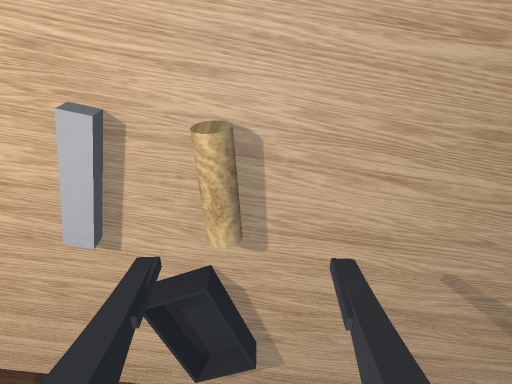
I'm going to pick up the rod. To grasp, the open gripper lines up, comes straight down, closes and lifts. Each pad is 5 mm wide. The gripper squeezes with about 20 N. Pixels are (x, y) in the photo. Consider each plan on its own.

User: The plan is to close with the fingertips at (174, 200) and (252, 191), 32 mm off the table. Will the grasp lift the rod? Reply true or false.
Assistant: false

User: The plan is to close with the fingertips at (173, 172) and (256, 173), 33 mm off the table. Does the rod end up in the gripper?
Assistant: No.

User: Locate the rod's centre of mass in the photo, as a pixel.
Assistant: (218, 186)

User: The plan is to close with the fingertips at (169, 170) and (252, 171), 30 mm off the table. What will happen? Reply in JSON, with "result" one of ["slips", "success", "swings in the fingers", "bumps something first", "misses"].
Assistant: {"result": "slips"}

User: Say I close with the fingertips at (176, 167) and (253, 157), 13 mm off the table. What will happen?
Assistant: It's held firmly, and lifts cleanly.

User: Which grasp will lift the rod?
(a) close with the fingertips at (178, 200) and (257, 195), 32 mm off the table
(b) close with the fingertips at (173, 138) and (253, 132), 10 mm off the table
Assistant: (b)

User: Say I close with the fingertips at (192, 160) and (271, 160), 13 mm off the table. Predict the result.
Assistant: It's held firmly, and lifts cleanly.

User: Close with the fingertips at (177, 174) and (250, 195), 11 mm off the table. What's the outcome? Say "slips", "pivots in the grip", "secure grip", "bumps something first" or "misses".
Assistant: secure grip

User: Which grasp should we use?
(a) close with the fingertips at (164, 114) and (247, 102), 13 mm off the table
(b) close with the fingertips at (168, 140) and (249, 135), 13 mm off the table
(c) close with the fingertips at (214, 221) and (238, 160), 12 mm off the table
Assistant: (b)

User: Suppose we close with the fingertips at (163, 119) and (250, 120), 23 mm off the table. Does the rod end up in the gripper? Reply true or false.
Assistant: false

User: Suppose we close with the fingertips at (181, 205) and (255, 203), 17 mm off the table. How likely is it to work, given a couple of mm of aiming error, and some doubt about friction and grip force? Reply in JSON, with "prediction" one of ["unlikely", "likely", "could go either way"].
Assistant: {"prediction": "likely"}
